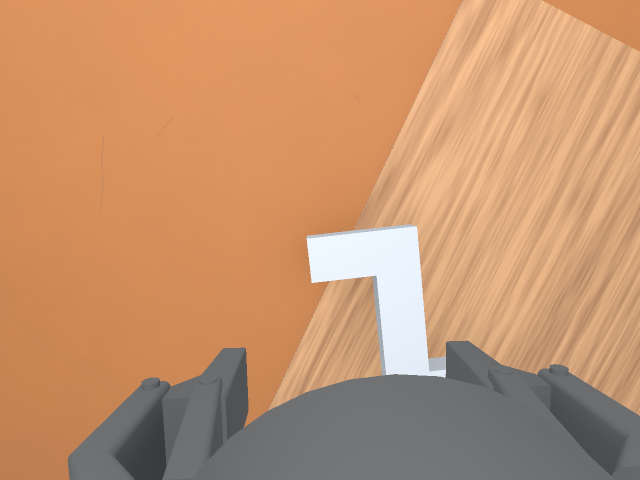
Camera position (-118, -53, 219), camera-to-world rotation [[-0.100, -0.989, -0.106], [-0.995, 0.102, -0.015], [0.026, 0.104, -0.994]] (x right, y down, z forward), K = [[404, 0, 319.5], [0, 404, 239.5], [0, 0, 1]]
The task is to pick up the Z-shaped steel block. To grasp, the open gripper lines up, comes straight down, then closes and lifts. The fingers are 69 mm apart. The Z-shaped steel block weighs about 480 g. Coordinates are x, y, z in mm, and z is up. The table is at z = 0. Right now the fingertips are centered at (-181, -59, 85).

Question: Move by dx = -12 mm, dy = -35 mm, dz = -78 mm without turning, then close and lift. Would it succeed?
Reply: Yes

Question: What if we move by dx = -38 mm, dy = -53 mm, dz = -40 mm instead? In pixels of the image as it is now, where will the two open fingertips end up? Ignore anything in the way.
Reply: (385, 407) and (534, 402)

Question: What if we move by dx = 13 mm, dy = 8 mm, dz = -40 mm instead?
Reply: (239, 313) and (395, 308)

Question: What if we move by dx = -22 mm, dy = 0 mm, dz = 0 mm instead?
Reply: (255, 441) and (450, 433)

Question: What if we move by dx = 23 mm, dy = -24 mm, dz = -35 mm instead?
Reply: (309, 286) and (469, 281)
